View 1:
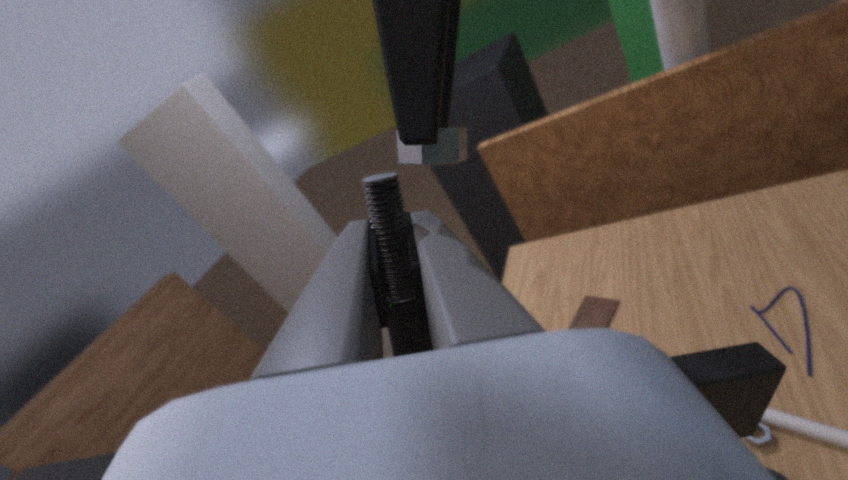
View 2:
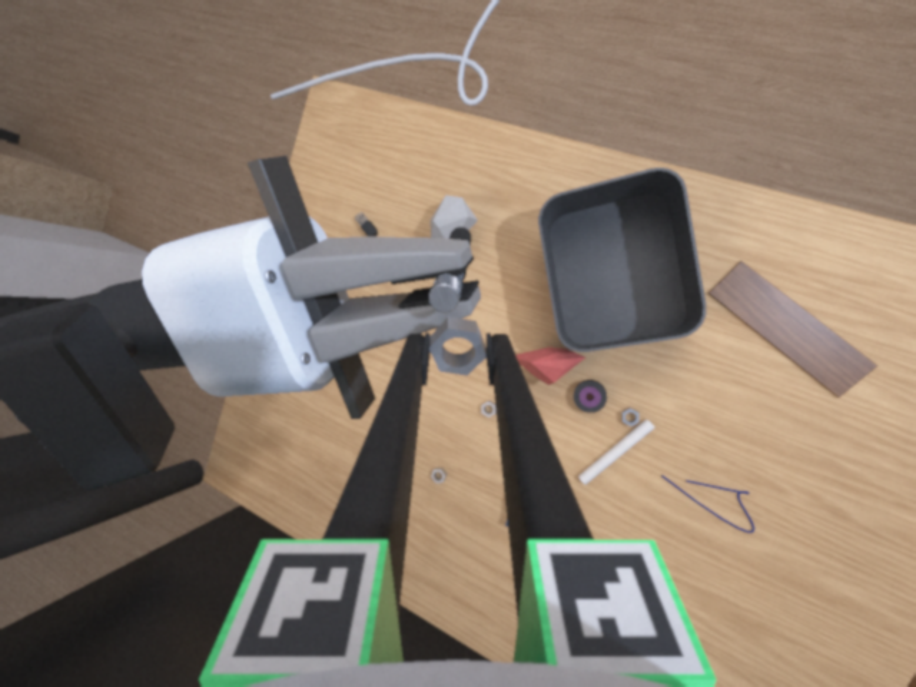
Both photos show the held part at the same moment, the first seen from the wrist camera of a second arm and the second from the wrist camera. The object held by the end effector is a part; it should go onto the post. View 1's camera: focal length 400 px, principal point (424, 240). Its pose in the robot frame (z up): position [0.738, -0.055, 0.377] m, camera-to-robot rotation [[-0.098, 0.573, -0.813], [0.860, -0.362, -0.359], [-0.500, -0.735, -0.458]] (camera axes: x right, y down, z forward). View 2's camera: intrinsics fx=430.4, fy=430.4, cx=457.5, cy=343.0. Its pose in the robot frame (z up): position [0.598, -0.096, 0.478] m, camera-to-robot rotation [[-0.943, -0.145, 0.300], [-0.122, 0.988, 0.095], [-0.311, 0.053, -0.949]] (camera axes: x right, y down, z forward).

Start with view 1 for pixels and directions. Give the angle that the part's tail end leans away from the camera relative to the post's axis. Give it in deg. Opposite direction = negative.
+2

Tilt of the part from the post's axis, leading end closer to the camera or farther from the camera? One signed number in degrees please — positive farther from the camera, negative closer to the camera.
-2

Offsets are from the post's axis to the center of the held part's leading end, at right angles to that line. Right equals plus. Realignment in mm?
-14.3 mm

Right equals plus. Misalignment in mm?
14.3 mm

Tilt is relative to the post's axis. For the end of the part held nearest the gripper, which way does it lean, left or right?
right

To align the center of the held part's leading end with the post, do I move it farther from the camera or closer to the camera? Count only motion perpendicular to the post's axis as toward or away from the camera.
closer

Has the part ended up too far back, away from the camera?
Yes
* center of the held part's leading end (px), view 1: (433, 162)
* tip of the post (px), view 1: (380, 176)
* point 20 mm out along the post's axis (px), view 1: (364, 95)
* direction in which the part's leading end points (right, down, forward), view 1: [0.05, 0.96, 0.26]
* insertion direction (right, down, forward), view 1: [0.15, 0.94, 0.30]
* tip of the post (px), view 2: (443, 298)
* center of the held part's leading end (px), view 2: (457, 339)
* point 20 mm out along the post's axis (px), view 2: (437, 320)
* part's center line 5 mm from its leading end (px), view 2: (457, 347)
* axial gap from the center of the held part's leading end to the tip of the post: 1.2 mm
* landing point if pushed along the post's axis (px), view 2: (458, 338)
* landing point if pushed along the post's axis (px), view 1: (434, 166)
